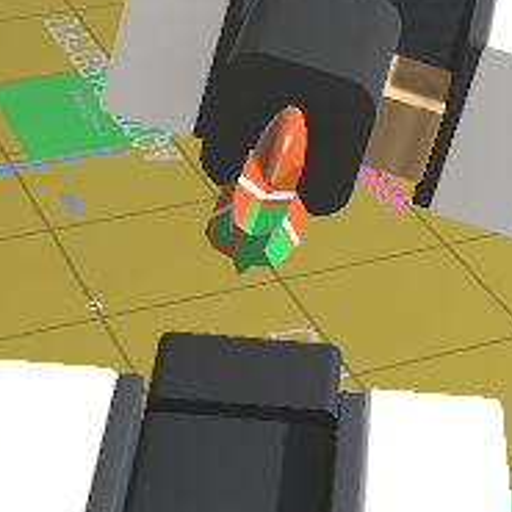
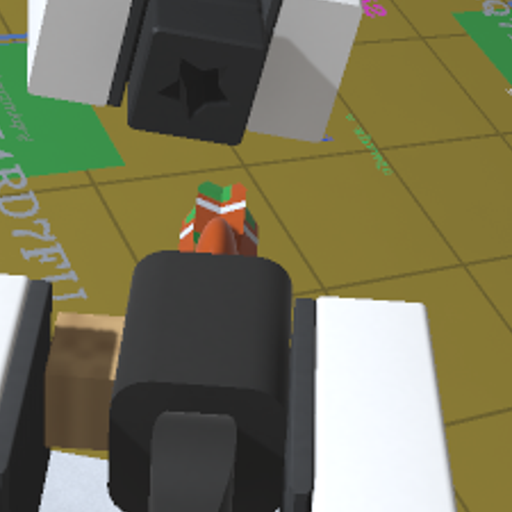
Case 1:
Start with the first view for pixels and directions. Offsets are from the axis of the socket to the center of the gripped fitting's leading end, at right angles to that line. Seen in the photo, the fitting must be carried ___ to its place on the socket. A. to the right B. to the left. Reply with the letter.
A
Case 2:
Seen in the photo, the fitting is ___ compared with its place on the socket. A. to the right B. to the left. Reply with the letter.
B
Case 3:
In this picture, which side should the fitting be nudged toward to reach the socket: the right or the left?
It should be nudged toward the right.
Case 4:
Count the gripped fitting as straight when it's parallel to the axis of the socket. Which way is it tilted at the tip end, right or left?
left
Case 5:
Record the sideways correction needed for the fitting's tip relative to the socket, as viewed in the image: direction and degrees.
Right, 6°
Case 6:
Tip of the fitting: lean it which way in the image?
Right
